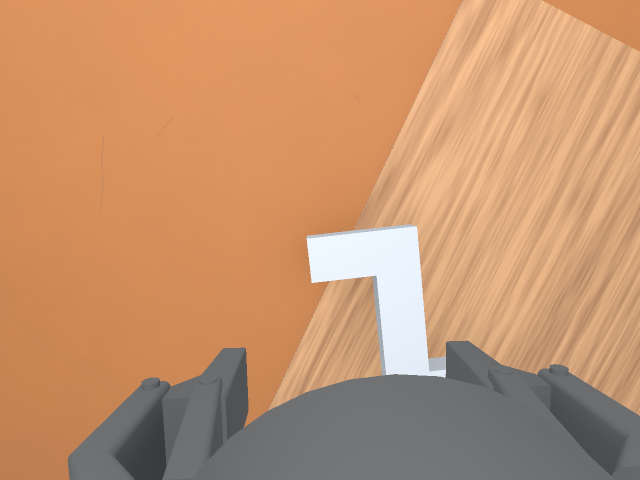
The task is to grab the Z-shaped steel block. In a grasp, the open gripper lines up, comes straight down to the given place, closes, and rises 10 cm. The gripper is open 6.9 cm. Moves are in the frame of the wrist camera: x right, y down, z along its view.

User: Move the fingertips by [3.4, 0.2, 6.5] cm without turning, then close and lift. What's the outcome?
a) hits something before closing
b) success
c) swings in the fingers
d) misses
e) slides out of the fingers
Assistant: d

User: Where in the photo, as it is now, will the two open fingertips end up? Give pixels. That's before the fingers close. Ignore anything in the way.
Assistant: [337, 339] and [472, 335]

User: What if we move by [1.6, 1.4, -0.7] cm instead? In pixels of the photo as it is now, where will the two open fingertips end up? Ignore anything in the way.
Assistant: [293, 429] and [501, 422]

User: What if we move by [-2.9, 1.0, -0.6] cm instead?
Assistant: [157, 415] and [366, 408]
